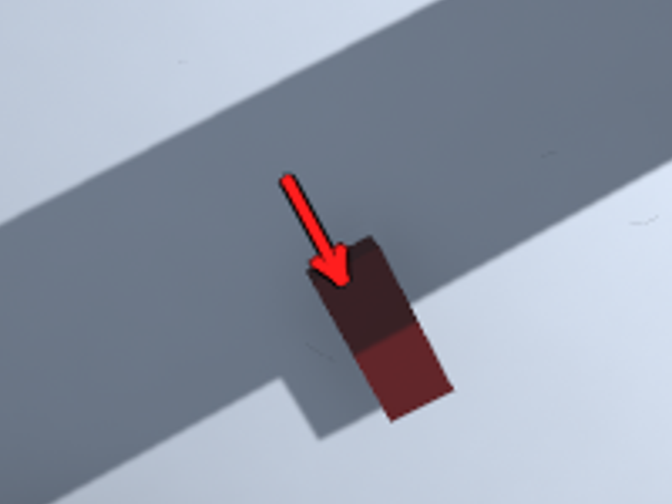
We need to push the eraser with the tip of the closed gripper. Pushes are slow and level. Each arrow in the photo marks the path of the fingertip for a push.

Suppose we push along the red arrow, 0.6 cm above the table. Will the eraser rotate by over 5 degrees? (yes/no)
no
